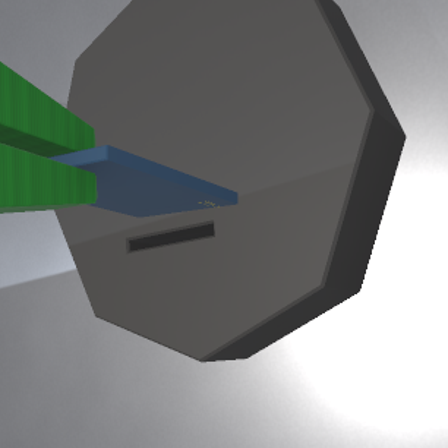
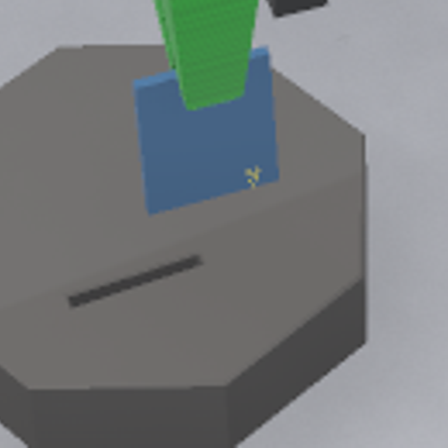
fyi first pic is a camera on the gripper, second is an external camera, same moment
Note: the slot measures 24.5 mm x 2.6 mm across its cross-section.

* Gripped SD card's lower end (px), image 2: (212, 194)
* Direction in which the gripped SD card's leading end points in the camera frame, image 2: [0.03, 0.78, 0.63]

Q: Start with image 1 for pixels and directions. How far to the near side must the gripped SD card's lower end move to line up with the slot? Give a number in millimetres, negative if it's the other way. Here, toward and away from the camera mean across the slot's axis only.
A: -14.5

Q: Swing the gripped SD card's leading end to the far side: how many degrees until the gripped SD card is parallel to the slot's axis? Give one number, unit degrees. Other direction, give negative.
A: 0
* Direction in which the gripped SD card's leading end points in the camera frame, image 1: [0.48, -0.03, 0.88]
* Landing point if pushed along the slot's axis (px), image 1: (226, 216)
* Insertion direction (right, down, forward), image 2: [0.02, 0.77, 0.64]

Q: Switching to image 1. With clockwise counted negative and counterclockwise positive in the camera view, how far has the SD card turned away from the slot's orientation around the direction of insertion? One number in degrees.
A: -4°

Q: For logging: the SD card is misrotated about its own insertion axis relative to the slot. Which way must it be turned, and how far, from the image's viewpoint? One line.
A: counterclockwise 4 degrees

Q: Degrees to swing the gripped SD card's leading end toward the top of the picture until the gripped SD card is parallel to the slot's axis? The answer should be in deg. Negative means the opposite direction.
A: 1

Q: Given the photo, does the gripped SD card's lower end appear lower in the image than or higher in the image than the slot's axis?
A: Higher

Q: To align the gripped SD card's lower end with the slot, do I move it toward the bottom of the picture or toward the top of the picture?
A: Down
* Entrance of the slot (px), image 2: (135, 279)
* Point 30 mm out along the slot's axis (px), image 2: (123, 164)
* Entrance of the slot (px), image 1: (168, 237)
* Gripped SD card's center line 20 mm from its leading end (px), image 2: (205, 115)
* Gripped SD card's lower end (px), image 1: (186, 206)
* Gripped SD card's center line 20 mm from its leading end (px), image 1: (108, 182)
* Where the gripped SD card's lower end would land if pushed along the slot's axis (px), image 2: (216, 243)
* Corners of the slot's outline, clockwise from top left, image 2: (67, 295), (197, 252), (202, 262), (72, 305)
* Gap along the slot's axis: 13.0 mm
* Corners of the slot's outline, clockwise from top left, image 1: (127, 240), (212, 222), (213, 234), (128, 251)

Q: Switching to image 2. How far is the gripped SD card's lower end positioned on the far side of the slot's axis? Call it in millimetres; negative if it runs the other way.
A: 6.3

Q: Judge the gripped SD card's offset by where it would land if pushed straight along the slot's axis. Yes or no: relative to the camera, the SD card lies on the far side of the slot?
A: Yes
